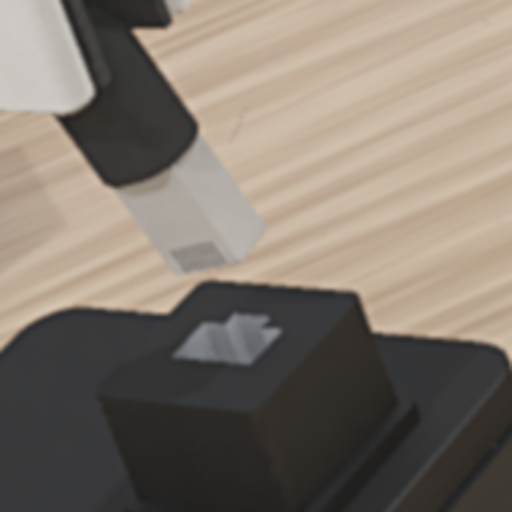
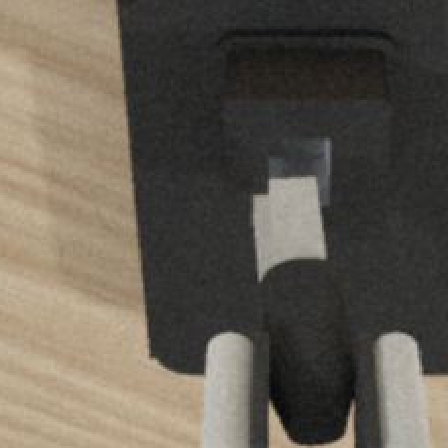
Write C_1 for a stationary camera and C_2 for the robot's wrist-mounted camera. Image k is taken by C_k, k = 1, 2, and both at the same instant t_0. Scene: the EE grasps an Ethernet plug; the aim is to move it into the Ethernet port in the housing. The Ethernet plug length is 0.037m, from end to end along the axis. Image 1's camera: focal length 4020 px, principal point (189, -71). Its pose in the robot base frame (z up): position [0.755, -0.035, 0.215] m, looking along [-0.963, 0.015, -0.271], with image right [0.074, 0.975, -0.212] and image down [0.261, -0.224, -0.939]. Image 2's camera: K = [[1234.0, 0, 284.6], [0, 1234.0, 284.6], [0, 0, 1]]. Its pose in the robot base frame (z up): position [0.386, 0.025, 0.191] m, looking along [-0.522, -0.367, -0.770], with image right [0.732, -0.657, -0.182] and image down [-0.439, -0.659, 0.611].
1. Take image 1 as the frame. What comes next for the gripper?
Swing the Ethernet plug's tail end 14° to the right and 7° toward the viewer, pivoting on its tip. Shift the Ethernet plug 0.0033 m to the left. Then slide it straight in.
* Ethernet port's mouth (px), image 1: (227, 343)
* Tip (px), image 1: (222, 253)
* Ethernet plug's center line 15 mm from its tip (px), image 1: (153, 157)
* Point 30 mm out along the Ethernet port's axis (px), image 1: (148, 136)
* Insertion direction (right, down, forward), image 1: [0.32, 0.86, 0.40]
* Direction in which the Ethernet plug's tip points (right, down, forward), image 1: [0.55, 0.79, 0.28]
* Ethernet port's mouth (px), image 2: (306, 173)
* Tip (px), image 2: (290, 204)
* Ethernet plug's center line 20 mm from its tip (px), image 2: (304, 316)
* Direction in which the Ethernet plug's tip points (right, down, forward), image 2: [-0.09, -0.80, 0.60]
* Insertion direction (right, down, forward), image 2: [0.00, -0.62, 0.78]
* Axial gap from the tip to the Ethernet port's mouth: 0.0117 m
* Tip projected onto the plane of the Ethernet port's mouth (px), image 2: (290, 160)
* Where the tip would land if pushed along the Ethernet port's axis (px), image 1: (252, 333)

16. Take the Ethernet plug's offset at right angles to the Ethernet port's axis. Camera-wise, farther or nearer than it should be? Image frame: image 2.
Nearer

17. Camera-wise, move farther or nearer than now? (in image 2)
Farther
